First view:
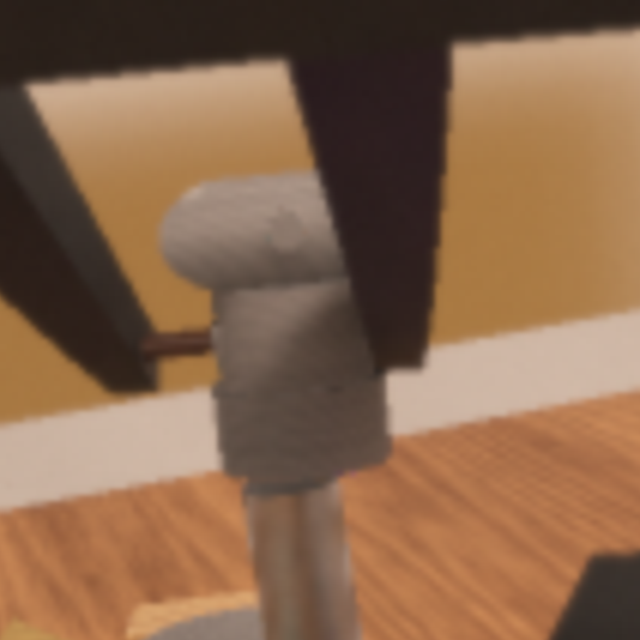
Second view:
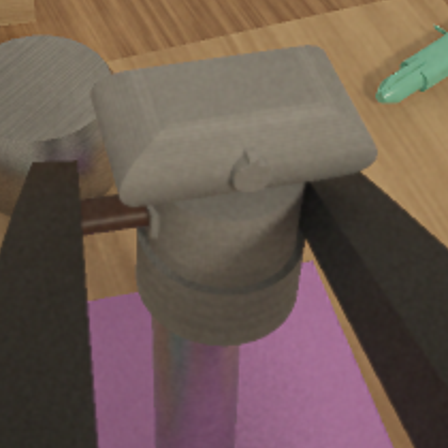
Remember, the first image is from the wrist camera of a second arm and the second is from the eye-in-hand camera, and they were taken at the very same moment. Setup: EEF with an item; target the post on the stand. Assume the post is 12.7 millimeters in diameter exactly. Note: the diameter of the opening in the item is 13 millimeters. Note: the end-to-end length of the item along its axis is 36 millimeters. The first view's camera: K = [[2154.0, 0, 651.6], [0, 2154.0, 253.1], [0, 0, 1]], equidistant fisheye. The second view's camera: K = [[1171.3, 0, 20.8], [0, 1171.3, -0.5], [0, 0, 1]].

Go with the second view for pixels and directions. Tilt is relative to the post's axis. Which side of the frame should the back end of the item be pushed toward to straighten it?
Left
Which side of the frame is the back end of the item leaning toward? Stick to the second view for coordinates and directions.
Right
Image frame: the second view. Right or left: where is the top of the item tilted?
right
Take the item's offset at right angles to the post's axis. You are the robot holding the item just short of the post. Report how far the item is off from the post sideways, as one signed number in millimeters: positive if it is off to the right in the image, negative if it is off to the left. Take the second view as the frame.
+3 mm
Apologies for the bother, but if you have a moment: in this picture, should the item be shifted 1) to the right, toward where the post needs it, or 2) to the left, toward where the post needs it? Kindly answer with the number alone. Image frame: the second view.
2
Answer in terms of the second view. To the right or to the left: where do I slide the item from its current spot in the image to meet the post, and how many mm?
To the left, 3 mm
